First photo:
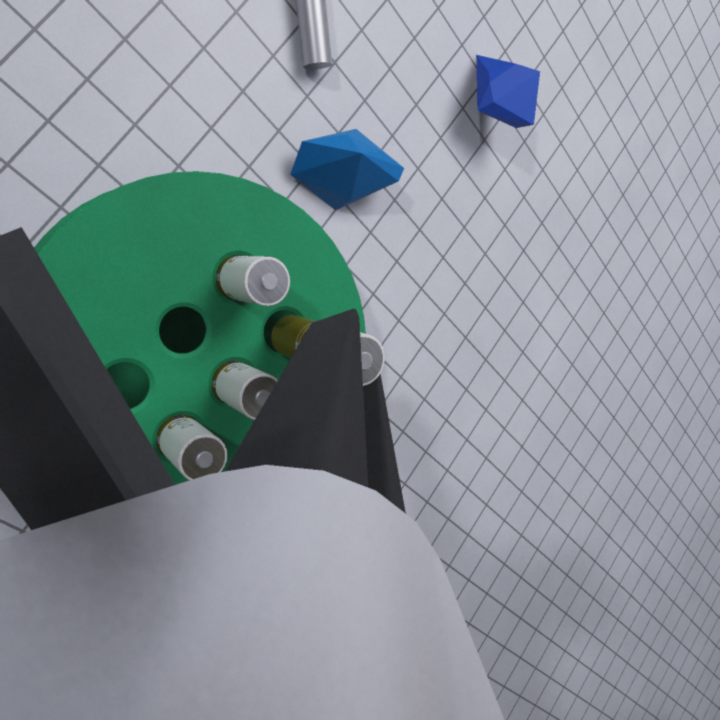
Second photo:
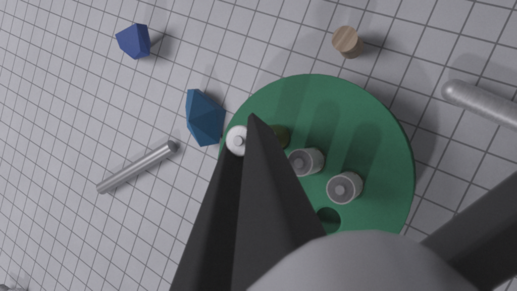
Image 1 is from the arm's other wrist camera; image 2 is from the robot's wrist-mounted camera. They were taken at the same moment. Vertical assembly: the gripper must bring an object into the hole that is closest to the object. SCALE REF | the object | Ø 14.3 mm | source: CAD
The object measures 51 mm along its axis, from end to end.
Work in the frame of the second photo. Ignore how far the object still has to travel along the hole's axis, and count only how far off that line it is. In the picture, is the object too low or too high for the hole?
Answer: It's too high in the picture.
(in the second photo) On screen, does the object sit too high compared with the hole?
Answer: Yes
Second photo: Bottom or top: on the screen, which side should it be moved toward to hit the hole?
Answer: bottom
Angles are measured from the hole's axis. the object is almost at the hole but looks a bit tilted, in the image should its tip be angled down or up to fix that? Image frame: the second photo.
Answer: its tip should be angled down.
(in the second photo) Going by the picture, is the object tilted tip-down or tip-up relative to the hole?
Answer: tip-up
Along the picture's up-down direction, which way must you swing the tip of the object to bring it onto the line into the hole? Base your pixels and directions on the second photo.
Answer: Downward
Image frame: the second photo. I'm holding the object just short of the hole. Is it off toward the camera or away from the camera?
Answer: It's off toward the camera.
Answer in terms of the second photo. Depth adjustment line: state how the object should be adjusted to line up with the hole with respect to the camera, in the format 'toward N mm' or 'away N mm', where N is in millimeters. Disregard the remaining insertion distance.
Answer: away 0.7 mm
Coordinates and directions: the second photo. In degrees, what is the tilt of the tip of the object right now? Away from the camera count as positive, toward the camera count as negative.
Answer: +2°
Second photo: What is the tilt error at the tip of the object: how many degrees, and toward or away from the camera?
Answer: 2° away from the camera
